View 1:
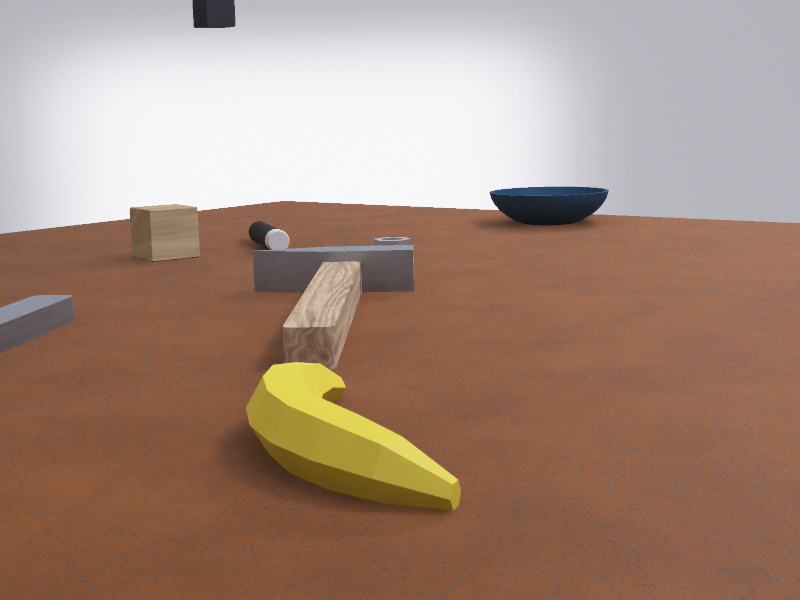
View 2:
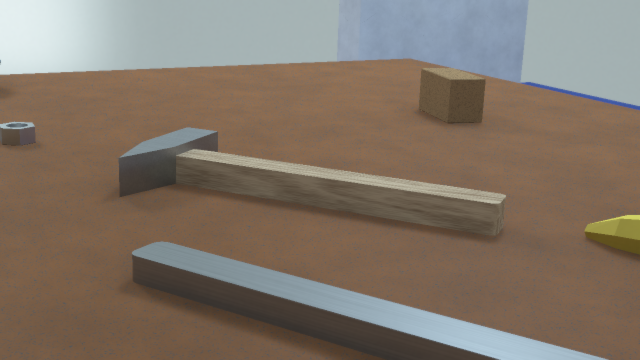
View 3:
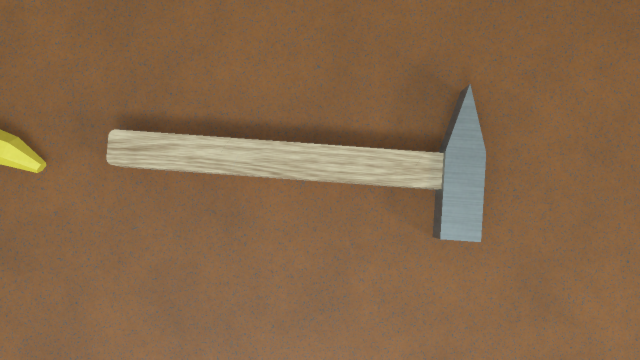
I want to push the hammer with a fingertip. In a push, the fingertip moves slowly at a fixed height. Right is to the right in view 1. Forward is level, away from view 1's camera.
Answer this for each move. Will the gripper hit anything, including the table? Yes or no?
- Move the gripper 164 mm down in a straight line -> No
